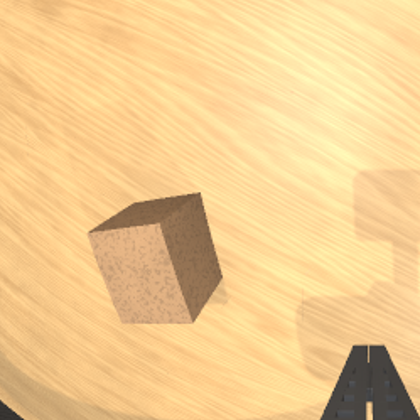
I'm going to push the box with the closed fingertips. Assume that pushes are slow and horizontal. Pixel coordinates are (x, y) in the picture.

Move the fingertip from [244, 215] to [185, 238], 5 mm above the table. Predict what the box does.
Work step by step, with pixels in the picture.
In the picture, it goes mostly left.
The center of mass is at [158, 257]. Projected to the push's height, it's at [174, 243].
The push's line passes through the center of mass.
Pushing left, through the center of mass, slides it with almost no turn.
Answer: It slides along with almost no turn.
